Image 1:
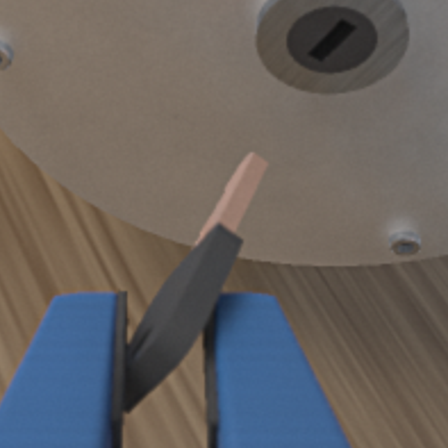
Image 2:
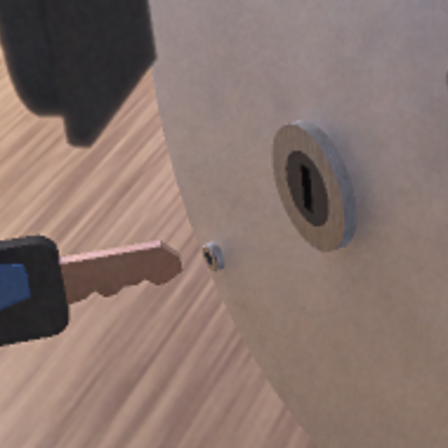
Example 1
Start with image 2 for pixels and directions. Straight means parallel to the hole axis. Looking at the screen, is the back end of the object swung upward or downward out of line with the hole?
upward

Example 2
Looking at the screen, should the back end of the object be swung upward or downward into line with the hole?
downward

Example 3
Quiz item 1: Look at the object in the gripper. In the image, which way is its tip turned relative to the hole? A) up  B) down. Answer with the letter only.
B

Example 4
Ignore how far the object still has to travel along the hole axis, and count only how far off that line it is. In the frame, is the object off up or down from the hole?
down

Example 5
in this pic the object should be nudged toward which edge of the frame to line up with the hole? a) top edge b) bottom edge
a

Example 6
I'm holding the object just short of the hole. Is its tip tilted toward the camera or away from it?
Toward the camera.

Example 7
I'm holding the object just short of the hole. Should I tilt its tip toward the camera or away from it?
Away from the camera.

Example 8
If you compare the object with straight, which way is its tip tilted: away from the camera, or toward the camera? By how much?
Toward the camera, 19 degrees

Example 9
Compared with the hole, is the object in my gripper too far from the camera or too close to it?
It's too far from the camera.

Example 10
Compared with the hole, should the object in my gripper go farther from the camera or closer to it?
It should go closer to the camera.
